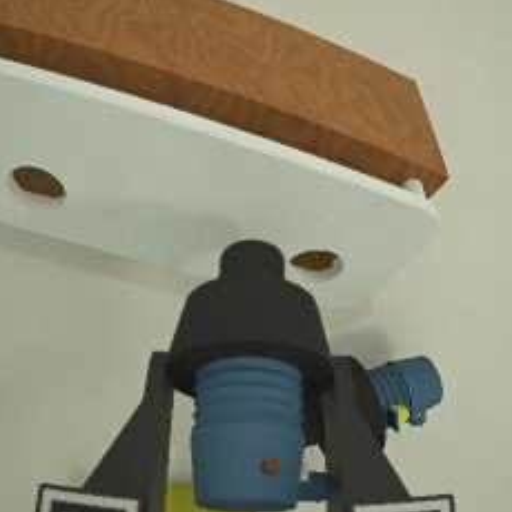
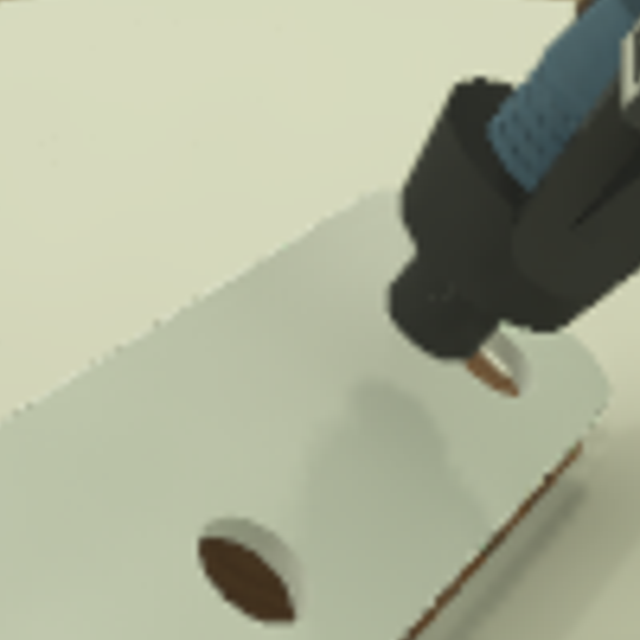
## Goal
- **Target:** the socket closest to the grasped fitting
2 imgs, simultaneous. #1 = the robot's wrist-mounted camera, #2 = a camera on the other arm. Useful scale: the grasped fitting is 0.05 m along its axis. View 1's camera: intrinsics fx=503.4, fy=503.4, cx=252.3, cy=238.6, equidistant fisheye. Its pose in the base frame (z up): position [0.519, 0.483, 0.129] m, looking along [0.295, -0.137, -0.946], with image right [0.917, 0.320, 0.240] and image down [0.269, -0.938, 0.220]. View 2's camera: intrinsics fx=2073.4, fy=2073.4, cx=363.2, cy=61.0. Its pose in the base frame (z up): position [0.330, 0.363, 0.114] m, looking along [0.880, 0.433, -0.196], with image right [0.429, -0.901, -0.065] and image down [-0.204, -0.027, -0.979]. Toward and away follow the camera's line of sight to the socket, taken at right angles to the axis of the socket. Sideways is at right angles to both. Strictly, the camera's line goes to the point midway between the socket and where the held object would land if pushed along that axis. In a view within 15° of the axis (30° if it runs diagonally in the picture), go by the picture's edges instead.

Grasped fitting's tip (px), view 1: (252, 258)
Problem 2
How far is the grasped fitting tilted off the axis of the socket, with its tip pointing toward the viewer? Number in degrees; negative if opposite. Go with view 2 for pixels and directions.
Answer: 0
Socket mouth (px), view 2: (491, 356)
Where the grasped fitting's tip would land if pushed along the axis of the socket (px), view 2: (392, 368)
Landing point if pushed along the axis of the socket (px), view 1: (253, 228)
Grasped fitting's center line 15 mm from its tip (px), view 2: (498, 239)
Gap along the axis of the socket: 8 mm
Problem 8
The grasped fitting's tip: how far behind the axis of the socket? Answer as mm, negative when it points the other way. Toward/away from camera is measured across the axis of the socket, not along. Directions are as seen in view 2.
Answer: -19
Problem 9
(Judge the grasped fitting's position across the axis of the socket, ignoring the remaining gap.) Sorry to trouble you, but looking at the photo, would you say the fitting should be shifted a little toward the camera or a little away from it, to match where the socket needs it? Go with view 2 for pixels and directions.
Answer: away
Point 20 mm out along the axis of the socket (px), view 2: (580, 252)
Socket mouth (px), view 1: (315, 267)
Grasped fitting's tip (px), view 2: (429, 323)
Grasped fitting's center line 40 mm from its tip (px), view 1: (247, 450)
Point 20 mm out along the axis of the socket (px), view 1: (319, 341)
